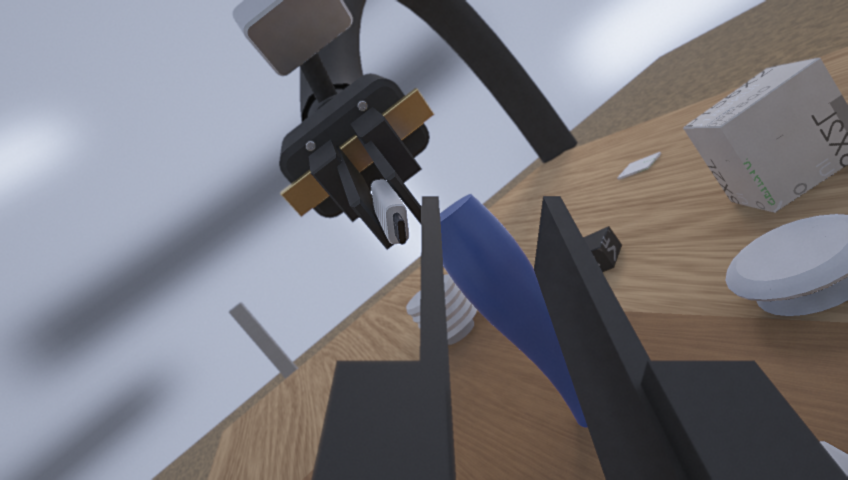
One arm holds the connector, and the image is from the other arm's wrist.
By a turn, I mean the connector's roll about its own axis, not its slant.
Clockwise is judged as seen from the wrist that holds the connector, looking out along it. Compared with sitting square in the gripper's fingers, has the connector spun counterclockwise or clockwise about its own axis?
Counterclockwise

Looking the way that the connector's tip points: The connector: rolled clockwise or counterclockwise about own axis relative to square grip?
Counterclockwise

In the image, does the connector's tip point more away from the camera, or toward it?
Toward
